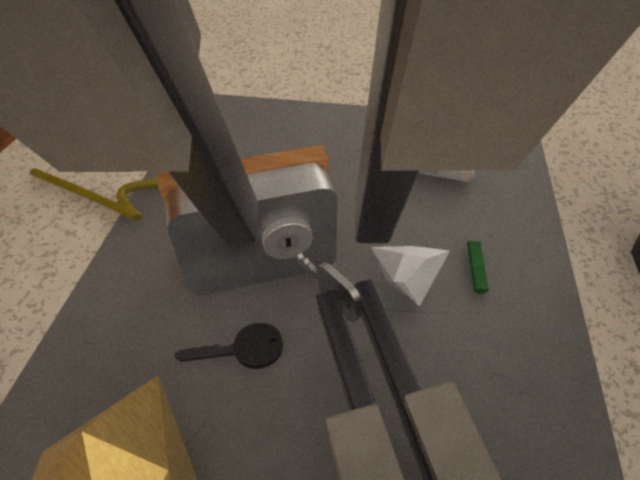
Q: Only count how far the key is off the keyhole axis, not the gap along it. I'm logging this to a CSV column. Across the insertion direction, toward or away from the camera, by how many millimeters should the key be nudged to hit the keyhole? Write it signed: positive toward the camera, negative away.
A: -1.6
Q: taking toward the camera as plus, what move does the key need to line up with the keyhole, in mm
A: -1.6 mm
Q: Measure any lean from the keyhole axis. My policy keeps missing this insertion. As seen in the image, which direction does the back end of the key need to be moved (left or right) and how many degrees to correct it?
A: Left, 25 degrees
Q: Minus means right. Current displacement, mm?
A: -2.0 mm
